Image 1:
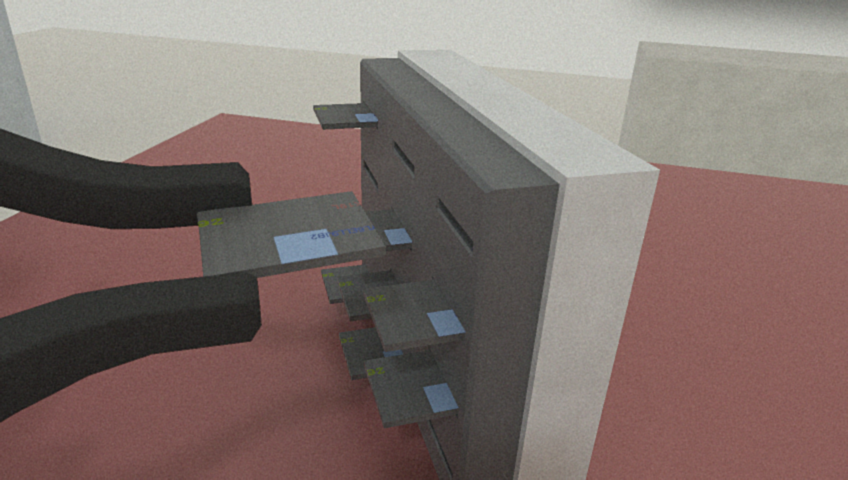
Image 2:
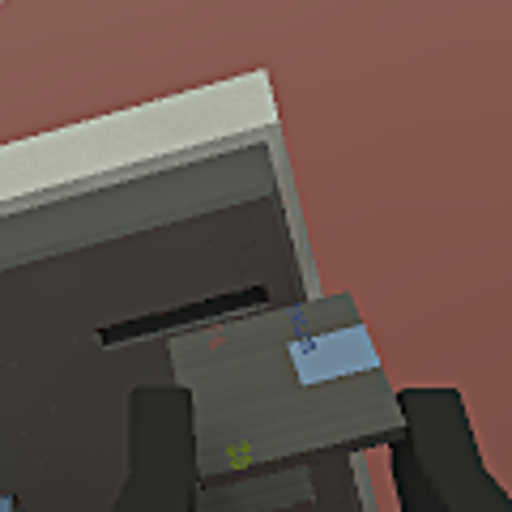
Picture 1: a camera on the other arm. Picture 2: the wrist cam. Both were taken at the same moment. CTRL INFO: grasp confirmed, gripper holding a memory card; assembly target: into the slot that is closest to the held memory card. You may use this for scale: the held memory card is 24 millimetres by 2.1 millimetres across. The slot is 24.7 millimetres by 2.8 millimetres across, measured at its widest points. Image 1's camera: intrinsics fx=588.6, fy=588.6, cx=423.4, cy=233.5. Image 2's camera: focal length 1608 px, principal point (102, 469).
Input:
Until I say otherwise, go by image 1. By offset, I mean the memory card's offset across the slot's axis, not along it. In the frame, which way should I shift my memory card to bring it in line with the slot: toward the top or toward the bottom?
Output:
bottom
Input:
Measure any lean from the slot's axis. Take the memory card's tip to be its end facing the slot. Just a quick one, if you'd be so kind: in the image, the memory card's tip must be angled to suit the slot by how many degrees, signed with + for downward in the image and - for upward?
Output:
+3°
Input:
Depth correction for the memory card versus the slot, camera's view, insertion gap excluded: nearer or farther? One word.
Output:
farther
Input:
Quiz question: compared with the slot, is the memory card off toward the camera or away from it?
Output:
Toward it
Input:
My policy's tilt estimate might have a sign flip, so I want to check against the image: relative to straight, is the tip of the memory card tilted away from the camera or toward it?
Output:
The tip is tilted away from the camera.
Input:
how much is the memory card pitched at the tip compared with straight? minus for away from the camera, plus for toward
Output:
-3°
